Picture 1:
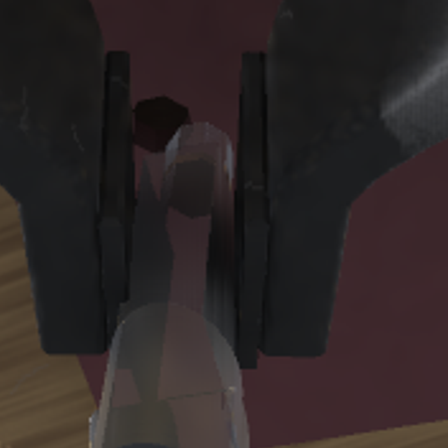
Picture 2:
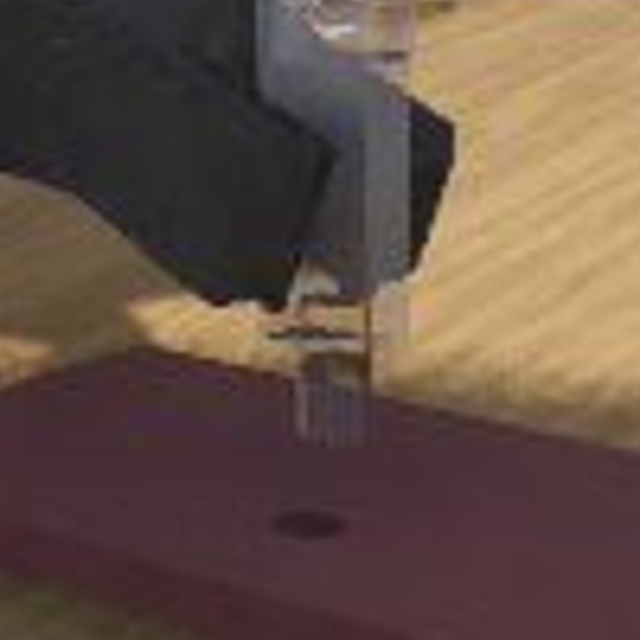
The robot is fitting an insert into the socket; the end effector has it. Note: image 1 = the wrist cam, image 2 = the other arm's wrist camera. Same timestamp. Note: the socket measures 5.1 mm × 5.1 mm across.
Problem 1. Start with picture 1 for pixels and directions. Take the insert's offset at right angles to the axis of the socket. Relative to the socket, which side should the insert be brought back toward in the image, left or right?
Left

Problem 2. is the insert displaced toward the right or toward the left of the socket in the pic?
toward the right

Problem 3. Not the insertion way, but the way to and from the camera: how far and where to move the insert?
2 mm farther from the camera

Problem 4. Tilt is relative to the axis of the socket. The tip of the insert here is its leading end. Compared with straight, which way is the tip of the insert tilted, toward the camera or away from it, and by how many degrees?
Away from the camera, 2°

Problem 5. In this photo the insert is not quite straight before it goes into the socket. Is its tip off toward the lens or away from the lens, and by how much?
Away from the lens, 2°

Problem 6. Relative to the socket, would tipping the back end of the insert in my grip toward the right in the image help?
Yes

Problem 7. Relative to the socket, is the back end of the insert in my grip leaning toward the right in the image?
No
